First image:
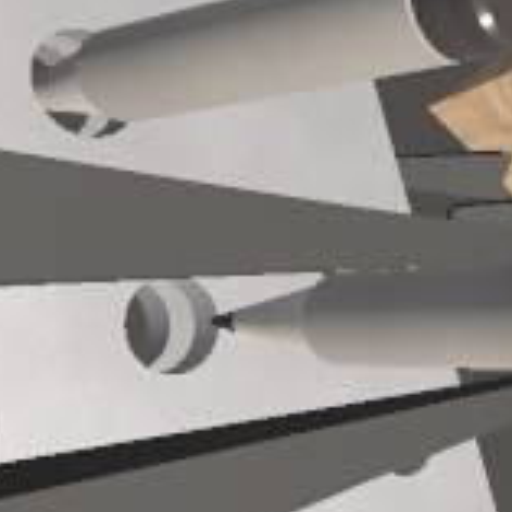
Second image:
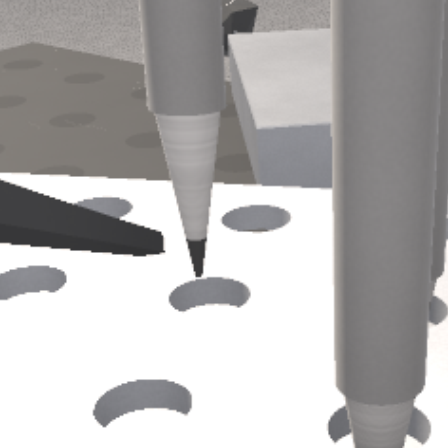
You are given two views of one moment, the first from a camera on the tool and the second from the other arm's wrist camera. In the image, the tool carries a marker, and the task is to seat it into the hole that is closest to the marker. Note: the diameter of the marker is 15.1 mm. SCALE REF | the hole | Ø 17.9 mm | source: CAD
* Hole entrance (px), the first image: [173, 324]
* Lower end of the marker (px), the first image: [213, 321]
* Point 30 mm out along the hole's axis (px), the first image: [290, 319]
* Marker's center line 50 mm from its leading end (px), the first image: [407, 318]
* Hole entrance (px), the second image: [209, 295]
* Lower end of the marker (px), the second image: [198, 275]
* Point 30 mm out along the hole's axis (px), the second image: [197, 162]
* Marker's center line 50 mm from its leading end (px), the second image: [181, 24]
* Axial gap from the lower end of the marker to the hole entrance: 0.006 m
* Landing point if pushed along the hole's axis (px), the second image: [201, 302]
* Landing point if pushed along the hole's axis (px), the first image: [190, 322]
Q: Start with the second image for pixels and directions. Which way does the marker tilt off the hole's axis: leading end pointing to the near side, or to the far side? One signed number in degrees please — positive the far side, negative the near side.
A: -4
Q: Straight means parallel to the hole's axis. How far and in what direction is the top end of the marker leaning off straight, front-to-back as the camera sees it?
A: 4° away from the camera
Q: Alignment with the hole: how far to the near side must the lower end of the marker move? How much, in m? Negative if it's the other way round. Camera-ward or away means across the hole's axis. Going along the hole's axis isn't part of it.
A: -0.003
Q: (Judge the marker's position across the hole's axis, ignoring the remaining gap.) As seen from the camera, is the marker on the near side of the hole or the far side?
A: near
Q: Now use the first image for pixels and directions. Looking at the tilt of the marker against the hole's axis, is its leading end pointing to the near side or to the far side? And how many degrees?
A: Far side, 4°
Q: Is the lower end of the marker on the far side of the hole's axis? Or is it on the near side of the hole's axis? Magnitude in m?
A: Far side, 0.003 m
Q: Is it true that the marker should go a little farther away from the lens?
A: No
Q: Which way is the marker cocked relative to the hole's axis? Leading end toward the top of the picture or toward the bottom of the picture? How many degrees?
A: Up, 1°
